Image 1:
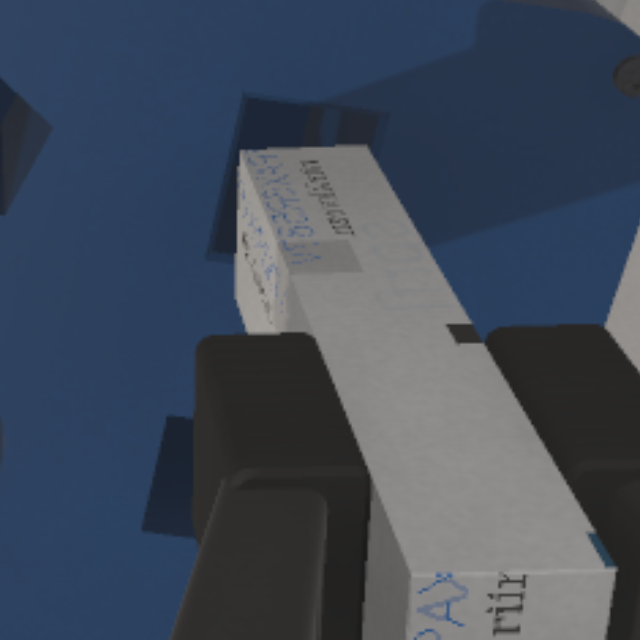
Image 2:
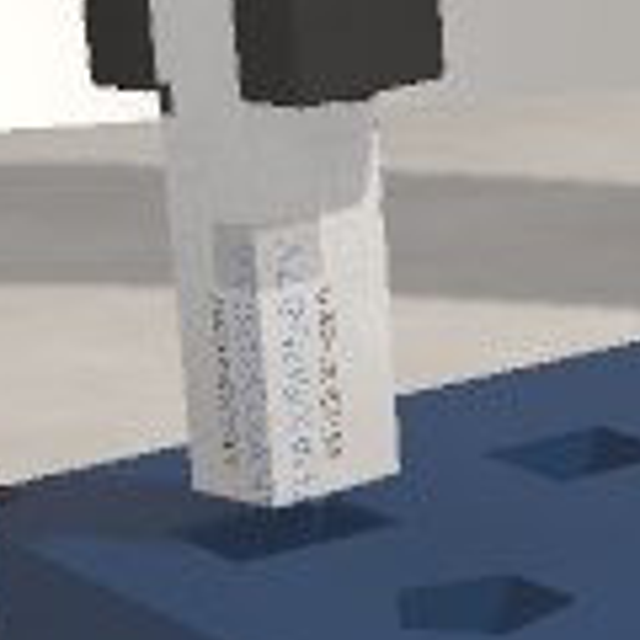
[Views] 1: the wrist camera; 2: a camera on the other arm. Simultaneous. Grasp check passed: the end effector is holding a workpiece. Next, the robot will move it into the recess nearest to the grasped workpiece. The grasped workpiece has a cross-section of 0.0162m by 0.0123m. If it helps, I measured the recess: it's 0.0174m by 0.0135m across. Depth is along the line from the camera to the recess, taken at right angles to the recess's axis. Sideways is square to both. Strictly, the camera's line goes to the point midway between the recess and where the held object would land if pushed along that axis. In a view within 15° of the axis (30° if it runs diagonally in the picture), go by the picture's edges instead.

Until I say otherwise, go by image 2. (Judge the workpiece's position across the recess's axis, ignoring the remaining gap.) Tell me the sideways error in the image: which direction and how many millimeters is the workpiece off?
Right, 2 mm
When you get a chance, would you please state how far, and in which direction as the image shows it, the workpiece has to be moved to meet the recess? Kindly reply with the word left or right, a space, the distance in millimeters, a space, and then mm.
left 2 mm
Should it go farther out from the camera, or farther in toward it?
Farther in toward the camera, 1 mm.
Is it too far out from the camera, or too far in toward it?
Too far out from the camera, 1 mm.
